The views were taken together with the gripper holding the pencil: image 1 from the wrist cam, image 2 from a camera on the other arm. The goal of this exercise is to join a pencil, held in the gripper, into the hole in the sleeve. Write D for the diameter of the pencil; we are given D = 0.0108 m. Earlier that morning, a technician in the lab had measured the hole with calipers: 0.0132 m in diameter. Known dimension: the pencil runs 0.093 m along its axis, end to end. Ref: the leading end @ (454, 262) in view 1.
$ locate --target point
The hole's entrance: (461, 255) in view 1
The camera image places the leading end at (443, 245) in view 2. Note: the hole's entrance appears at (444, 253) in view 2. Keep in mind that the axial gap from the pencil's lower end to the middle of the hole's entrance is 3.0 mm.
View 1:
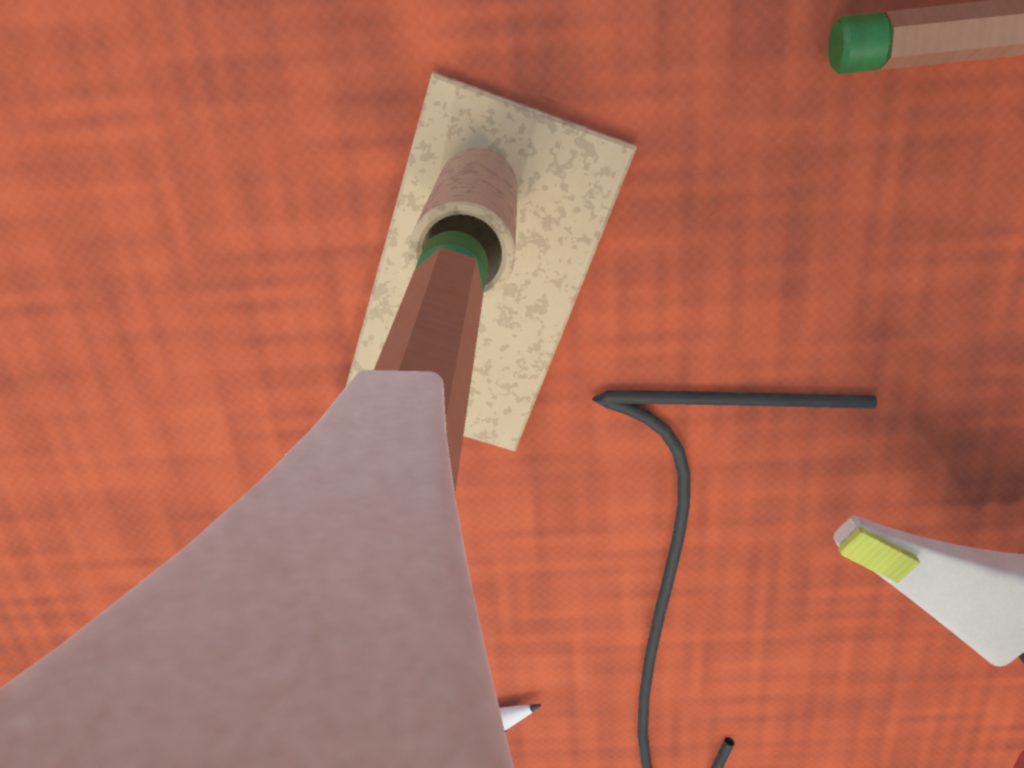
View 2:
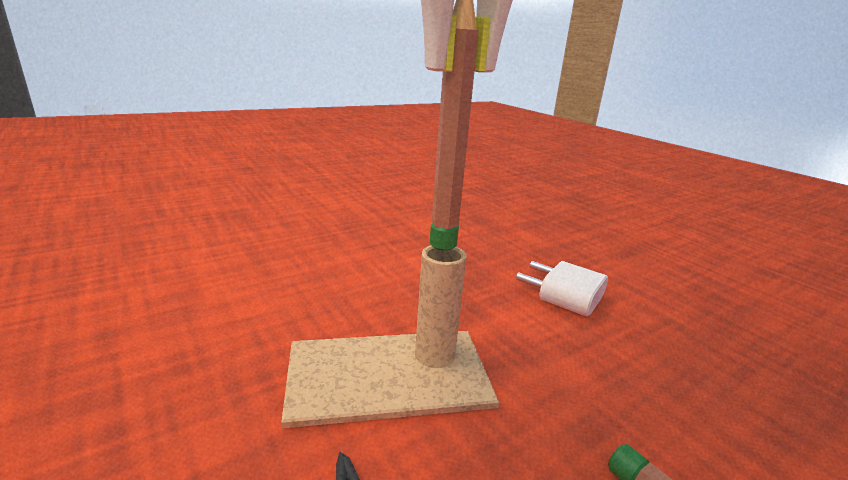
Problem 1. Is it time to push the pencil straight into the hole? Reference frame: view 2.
Yes. It's lined up and straight, so slide it straight in.
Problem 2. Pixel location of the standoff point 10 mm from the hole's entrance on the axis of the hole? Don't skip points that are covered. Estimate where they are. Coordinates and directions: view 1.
(456, 275)
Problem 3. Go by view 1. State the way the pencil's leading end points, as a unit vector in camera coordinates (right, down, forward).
[0.01, -0.44, 0.90]
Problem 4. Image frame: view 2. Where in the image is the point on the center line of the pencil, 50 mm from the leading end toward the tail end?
(454, 113)
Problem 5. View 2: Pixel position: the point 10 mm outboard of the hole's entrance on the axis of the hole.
(446, 229)
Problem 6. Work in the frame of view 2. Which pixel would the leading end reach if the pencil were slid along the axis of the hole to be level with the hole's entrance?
(442, 252)
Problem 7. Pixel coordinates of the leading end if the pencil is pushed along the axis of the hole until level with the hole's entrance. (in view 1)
(455, 256)
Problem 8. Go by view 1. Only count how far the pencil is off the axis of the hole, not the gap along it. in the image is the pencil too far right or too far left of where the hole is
too far left
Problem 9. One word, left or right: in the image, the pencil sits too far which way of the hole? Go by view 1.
left
